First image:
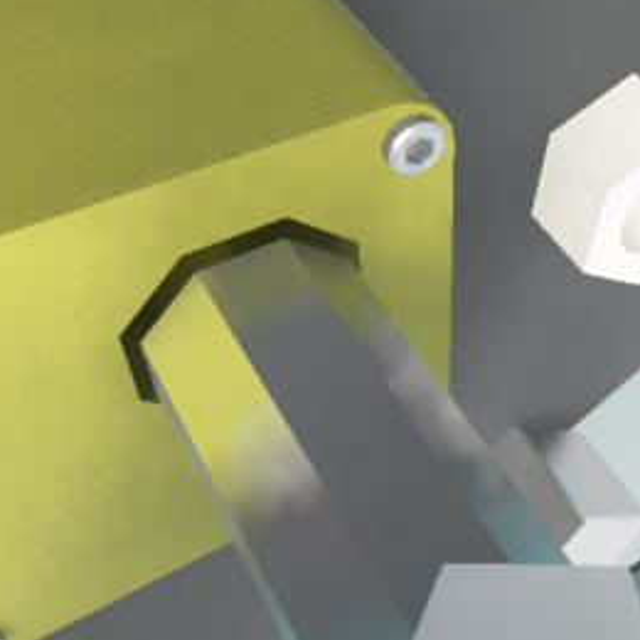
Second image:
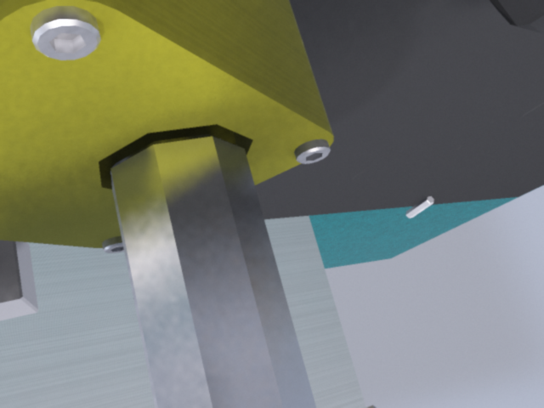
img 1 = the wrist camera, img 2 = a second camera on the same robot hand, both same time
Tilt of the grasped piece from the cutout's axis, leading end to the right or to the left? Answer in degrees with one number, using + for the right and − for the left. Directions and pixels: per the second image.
0
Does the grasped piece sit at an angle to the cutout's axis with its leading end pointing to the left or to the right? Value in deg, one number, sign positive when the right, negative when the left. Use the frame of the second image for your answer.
0
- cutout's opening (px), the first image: (251, 320)
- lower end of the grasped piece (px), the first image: (251, 321)
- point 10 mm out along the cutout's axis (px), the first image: (289, 382)
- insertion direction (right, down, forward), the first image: [-0.57, -0.62, 0.54]
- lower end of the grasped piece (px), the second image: (176, 164)
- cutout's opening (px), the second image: (176, 163)
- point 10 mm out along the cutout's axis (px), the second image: (188, 215)
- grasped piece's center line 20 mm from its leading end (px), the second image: (201, 271)
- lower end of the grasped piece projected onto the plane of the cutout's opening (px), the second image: (176, 163)
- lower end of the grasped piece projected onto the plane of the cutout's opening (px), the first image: (250, 320)
